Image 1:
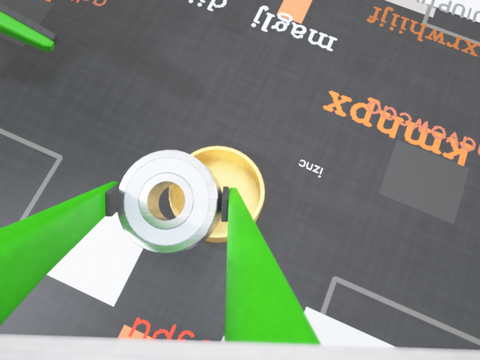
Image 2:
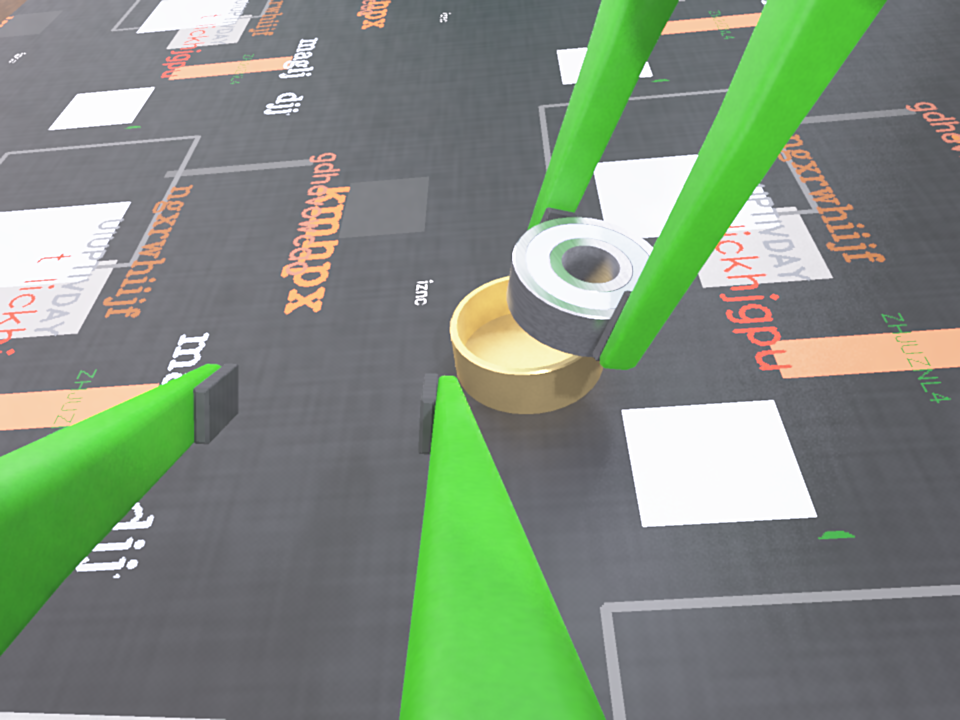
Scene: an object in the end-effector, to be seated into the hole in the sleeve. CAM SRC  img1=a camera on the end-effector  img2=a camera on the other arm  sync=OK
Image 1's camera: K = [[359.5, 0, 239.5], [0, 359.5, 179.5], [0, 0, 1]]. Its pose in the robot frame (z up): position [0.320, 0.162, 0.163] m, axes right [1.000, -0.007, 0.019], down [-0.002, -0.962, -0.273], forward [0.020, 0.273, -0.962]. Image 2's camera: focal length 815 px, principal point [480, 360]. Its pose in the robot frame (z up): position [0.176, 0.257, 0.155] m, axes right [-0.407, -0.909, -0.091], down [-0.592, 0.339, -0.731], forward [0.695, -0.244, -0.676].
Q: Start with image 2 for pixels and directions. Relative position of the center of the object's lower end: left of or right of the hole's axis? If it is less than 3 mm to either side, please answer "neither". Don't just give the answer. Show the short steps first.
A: Bottom at [580, 303], hole at [526, 319]
Gap along the axis ≈ 11.6 mm
Pushed straight in, it lands at [581, 342]
Its miss has a component of 53.8 px right
Scale that way ≈ 4.26 px/mm
Offset = 53.8 / 4.26 = 12.6 mm
Answer: right

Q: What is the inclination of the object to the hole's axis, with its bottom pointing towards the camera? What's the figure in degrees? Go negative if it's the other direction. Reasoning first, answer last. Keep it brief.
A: Bottom at [580, 303]
10 mm back along its center line: [589, 268]
If it were straight, that would be at [580, 266]
The difference has a component of 1.4 px towards the camera
At about 2.82 px/mm, that's 1.4 / 2.82 = 0.5 mm
Its top leans asin(0.5 / 10) = 3° that way, so its bottom points away from the camera
Answer: -3

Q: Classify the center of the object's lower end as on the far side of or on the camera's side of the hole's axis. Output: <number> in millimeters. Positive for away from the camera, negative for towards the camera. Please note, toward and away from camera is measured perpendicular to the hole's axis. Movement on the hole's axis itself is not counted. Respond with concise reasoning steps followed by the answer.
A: Image 2: bottom at [580, 303], hole at [526, 319]
Image 1: bottom at [176, 202], hole at [216, 190]
Let g be the gap along the axis, d the offset away from image 2's camera, and s the offset to the right in image 2
s ≈ 12.6 mm
In image 2 it looks 2.8 mm out along the axis: 0.77 g + 0.64 d - 0.03 s = 2.8
In image 1 it looks -14.7 mm across the axis (right is positive): 0.8 d - 0.6 s = -14.7
Solving: g = 11.5 mm, d = -8.9 mm
Answer: -8.9

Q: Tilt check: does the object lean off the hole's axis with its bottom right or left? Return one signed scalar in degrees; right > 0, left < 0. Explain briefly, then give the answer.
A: Bottom at [580, 303]
10 mm back along its center line: [589, 268]
If it were straight, that would be at [580, 266]
The difference has a component of 9.2 px right
At about 4.73 px/mm, that's 9.2 / 4.73 = 1.9 mm
Its top leans asin(1.9 / 10) = 11° that way, so its bottom points left
Answer: -11

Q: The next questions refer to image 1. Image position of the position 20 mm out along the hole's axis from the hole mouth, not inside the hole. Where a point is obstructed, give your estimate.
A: [214, 175]

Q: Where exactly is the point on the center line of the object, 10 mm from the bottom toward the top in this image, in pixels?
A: [167, 201]

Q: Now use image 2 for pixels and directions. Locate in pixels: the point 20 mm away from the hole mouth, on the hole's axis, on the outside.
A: [521, 251]

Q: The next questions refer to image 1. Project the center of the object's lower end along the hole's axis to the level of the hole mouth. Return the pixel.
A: [180, 209]
